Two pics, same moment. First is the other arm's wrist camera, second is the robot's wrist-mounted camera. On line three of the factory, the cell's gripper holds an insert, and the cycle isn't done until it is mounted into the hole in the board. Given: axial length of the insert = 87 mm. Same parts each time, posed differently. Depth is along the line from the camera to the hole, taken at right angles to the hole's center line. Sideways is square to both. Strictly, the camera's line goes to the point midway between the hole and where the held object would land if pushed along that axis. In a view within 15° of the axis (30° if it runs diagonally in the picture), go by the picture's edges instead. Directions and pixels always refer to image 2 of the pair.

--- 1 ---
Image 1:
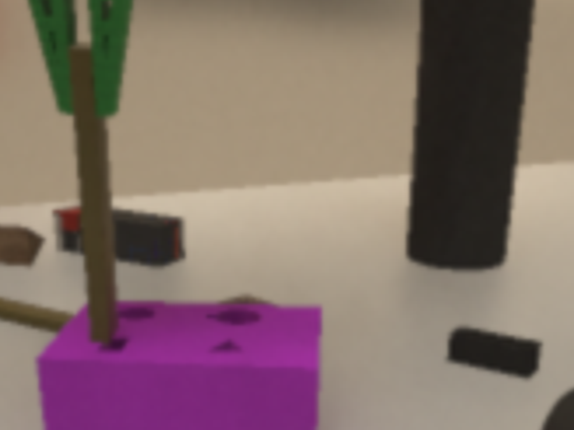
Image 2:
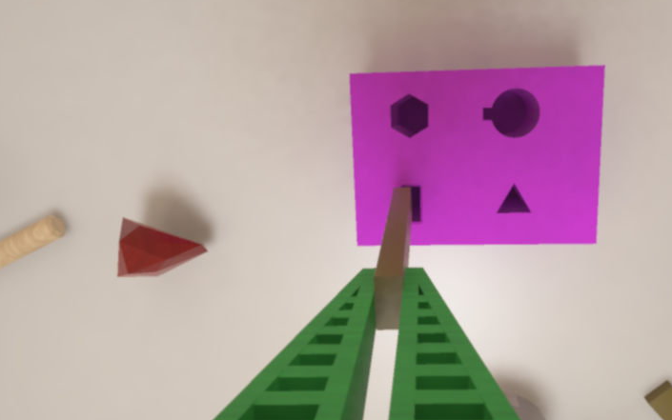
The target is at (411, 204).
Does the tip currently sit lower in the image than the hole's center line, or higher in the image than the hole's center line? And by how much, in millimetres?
Higher, 0.2 mm
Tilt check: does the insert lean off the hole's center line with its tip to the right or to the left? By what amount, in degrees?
Left, 2°
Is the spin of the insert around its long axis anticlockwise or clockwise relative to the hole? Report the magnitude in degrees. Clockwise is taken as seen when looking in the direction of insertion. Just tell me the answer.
0°
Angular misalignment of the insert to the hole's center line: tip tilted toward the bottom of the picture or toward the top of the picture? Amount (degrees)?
Up, 5°
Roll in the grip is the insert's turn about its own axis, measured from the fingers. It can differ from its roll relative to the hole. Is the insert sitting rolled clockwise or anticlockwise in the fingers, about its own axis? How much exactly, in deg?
0°
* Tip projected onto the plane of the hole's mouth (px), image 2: (403, 203)
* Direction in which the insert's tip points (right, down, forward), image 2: [0.04, -0.31, 0.95]

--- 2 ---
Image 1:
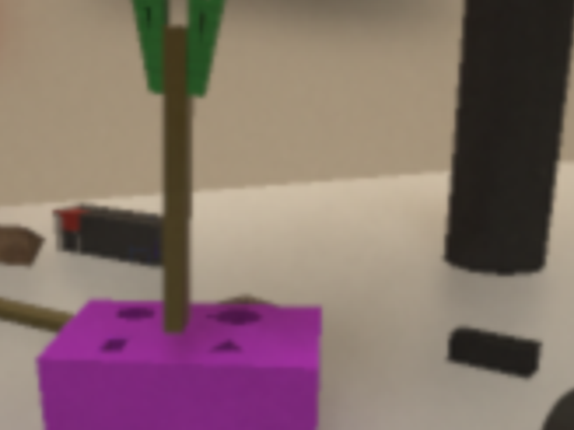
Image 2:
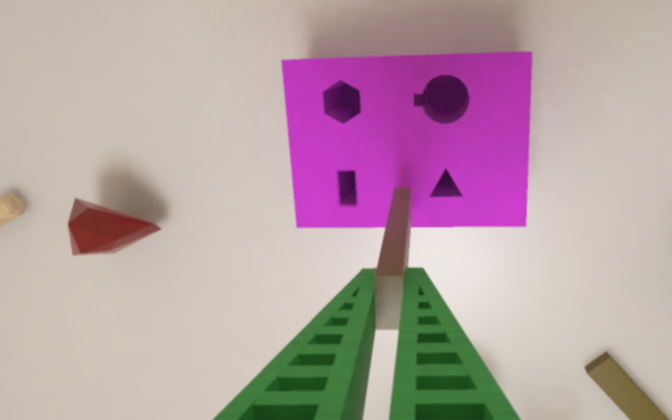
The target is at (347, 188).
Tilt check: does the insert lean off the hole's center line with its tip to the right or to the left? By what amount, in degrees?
Left, 3°
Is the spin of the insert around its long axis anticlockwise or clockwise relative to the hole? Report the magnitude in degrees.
Clockwise, 1°
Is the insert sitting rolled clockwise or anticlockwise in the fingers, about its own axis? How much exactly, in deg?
Clockwise, 1°
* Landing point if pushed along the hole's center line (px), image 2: (404, 199)
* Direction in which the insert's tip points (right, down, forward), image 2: [0.04, -0.31, 0.95]

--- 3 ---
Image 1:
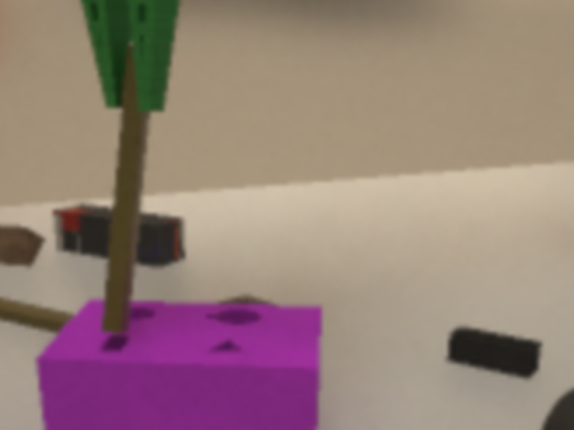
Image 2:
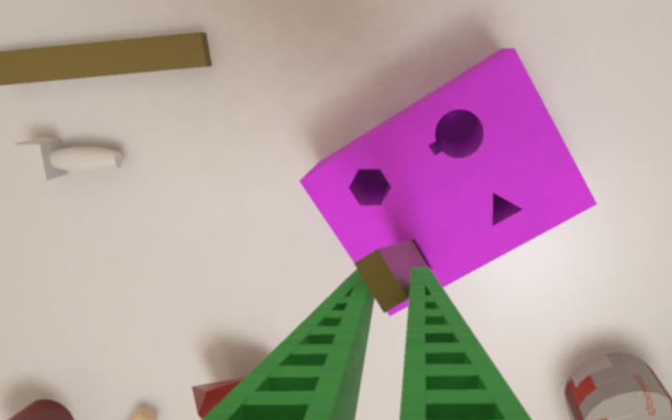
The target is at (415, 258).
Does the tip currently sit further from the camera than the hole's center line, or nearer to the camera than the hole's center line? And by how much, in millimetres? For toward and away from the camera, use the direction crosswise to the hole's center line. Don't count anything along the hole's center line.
Nearer, 1.4 mm
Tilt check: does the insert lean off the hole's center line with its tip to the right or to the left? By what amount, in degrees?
Right, 4°
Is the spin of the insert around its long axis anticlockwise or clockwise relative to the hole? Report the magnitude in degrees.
Anticlockwise, 1°
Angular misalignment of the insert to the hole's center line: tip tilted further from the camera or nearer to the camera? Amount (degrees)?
Further, 16°
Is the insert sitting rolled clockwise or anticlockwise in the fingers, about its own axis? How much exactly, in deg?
Anticlockwise, 30°
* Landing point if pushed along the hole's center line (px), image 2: (413, 254)
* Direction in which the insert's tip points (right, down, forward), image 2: [0.10, -0.03, 0.99]

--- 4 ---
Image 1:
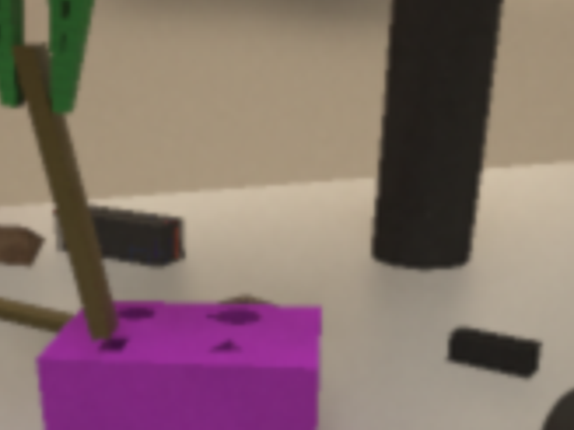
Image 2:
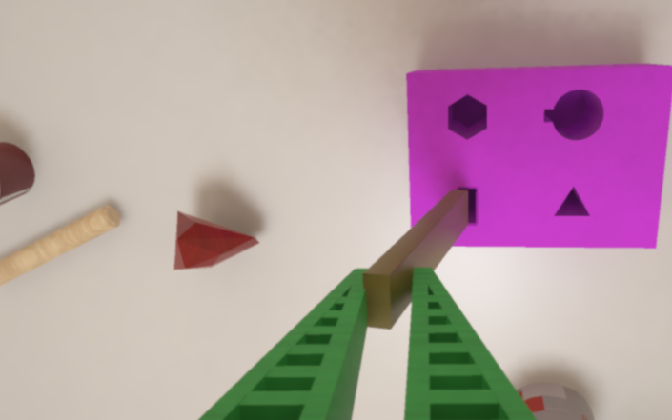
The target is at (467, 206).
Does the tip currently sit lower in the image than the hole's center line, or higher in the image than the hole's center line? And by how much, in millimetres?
Higher, 0.3 mm
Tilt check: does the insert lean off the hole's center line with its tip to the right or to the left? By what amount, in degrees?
Right, 10°
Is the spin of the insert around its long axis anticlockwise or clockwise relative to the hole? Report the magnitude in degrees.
0°
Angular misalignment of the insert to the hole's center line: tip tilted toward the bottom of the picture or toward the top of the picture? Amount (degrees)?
0°
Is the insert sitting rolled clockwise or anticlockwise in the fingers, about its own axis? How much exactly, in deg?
0°
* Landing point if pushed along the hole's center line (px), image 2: (459, 205)
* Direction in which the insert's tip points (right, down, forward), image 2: [0.30, -0.29, 0.91]
